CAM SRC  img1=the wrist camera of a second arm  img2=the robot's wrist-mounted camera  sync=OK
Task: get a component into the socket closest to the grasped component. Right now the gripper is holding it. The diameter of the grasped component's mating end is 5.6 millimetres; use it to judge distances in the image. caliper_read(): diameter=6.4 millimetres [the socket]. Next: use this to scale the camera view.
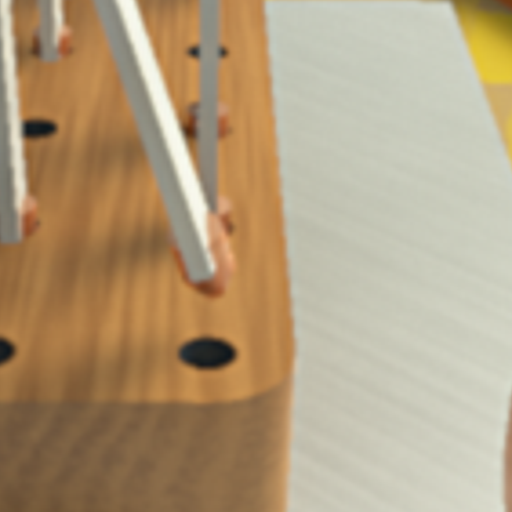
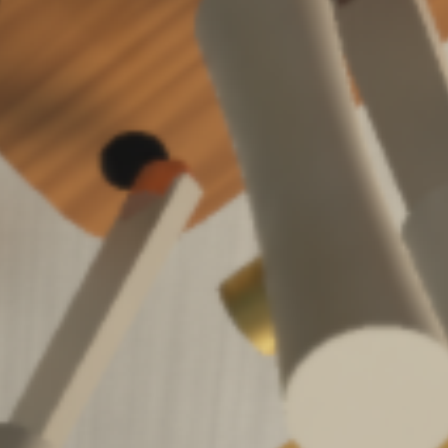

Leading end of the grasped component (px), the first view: [215, 290]
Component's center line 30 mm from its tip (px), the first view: [137, 66]
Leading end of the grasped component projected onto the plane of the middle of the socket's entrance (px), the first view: [214, 332]
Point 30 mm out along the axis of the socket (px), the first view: [210, 86]
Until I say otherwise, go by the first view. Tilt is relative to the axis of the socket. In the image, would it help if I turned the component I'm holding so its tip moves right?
No
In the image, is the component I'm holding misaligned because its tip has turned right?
Yes
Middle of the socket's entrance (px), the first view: [207, 353]
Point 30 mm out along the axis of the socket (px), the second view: [165, 349]
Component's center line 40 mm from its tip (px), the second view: [42, 420]
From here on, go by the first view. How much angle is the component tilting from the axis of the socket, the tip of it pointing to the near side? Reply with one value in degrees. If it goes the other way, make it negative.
-15
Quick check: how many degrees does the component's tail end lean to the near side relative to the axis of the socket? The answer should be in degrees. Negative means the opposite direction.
15
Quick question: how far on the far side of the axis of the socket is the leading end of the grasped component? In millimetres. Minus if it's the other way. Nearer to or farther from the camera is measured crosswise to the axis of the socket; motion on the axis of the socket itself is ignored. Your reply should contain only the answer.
3.9
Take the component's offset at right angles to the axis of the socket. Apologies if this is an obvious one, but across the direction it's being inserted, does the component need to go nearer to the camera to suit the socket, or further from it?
nearer
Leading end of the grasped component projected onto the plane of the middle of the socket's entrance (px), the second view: [171, 141]
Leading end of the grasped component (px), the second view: [177, 170]
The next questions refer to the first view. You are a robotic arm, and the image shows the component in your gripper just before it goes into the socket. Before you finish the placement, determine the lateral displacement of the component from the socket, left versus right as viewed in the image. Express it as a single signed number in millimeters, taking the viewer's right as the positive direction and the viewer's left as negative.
+0.7 mm
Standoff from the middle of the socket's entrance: 5.3 mm
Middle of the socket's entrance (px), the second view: [133, 161]
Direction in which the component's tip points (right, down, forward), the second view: [0.36, -0.45, 0.82]
